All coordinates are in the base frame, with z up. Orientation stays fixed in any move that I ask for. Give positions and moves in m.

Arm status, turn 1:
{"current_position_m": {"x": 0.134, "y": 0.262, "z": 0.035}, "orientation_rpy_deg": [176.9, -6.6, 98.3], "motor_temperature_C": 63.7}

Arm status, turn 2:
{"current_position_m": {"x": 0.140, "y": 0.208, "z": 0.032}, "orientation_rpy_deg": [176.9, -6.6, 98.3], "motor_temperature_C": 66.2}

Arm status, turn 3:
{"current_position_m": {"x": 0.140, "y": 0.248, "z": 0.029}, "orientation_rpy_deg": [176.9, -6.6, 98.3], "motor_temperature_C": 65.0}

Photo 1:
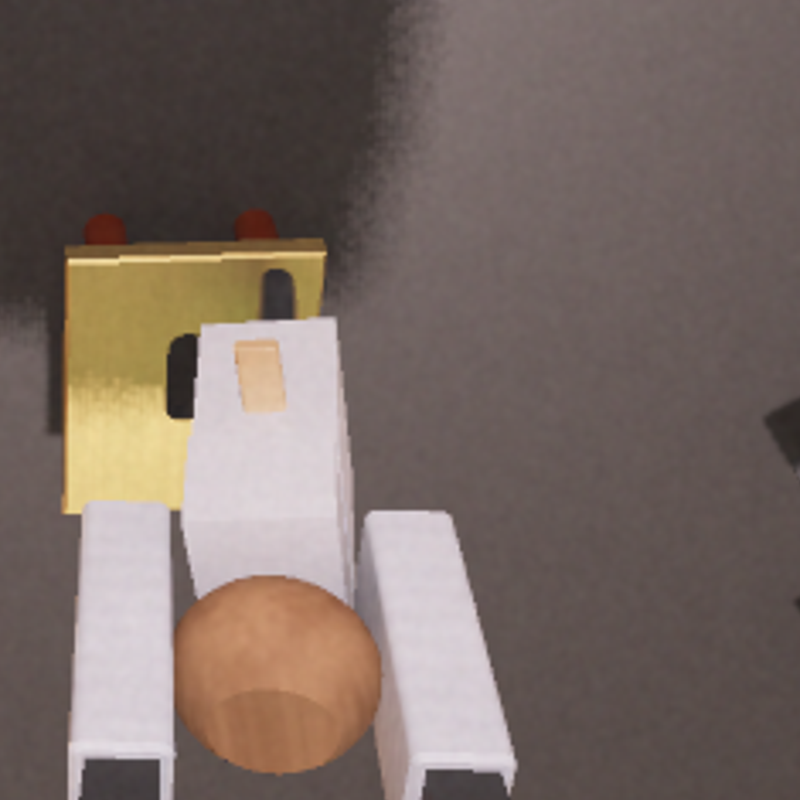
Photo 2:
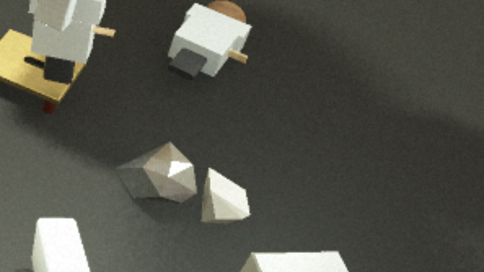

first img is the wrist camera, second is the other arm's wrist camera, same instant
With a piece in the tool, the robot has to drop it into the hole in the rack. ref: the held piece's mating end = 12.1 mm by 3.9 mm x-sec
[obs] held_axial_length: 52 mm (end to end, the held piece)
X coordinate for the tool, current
0.140 m
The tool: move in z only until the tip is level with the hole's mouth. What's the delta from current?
{"x": 0.000, "y": 0.000, "z": -0.005}
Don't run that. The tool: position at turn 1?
{"x": 0.134, "y": 0.262, "z": 0.035}
